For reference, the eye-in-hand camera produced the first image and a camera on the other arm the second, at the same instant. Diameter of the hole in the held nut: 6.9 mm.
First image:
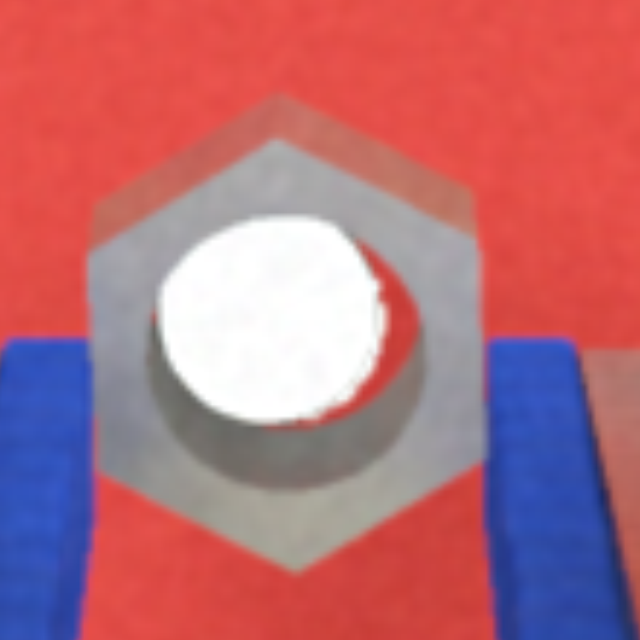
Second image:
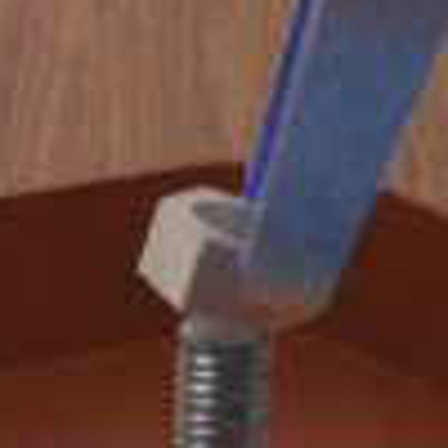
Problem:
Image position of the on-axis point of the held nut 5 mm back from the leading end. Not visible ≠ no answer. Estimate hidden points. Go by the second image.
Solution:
(246, 226)

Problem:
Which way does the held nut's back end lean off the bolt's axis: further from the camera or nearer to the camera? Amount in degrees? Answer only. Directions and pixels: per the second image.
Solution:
Nearer, 1 deg

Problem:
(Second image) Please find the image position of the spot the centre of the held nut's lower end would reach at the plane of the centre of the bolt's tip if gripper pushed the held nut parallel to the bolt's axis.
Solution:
(220, 323)

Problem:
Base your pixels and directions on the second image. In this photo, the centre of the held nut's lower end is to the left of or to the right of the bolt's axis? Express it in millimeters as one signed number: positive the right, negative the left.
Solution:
-0.4

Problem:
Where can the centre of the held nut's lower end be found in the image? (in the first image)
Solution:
(287, 298)

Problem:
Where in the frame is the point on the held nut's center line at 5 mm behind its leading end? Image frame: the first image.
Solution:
(286, 355)

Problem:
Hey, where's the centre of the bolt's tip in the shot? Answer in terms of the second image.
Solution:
(226, 326)

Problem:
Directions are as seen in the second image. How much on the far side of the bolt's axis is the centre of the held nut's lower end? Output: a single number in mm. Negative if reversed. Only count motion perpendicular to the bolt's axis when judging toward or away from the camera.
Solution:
0.5

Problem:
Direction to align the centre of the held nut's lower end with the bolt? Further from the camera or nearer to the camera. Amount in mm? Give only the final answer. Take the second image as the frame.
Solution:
Nearer, 0.5 mm

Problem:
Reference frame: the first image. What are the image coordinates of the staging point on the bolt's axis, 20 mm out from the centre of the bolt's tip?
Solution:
(265, 322)

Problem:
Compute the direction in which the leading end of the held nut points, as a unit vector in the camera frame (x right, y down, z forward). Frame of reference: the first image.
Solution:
[0.03, -0.17, 0.99]

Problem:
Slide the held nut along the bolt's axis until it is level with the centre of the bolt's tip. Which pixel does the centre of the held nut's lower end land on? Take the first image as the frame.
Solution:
(287, 298)

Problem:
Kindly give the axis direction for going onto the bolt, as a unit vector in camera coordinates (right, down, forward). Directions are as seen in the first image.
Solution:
[0.02, 0.11, 0.99]

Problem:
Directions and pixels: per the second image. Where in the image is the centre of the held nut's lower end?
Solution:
(221, 299)

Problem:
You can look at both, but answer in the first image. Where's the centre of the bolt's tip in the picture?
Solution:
(267, 312)

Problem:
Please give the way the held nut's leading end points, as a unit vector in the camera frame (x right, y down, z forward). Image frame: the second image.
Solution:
[-0.30, 0.88, 0.38]

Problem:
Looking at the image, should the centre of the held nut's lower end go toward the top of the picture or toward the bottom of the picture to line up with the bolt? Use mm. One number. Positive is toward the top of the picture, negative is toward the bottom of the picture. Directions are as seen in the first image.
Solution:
-0.4
